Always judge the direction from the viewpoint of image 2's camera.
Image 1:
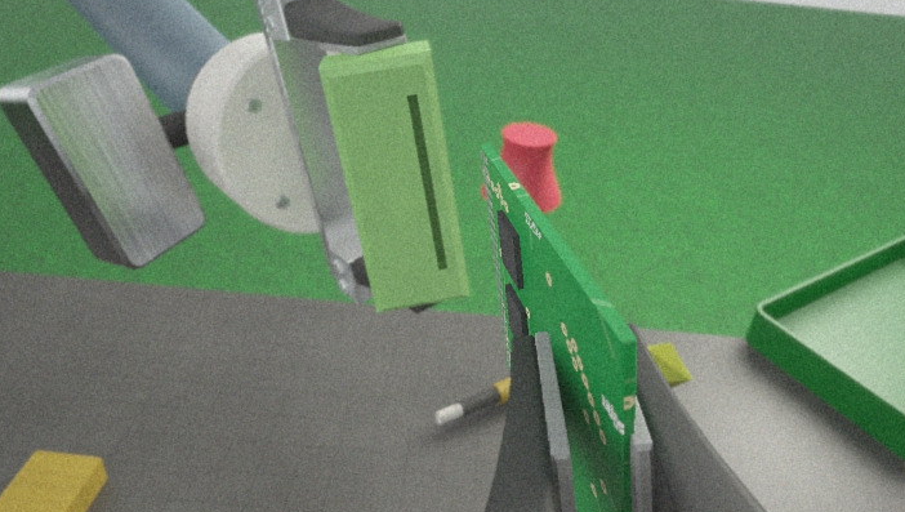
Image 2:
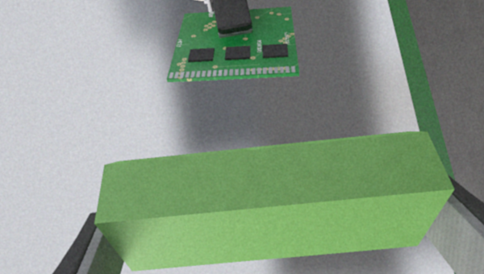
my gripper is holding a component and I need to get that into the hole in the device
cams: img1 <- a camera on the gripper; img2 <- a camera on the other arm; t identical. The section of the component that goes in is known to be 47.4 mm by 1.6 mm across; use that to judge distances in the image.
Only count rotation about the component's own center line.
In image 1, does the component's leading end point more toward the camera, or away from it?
Away
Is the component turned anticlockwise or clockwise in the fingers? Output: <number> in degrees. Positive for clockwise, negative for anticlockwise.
-1.4
